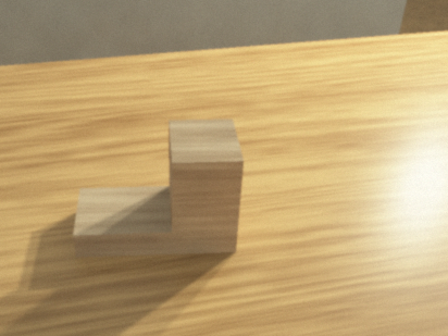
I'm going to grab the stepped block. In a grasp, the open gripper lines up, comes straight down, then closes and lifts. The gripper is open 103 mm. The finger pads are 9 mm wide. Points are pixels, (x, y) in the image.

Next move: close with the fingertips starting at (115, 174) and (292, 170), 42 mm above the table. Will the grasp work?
Yes.
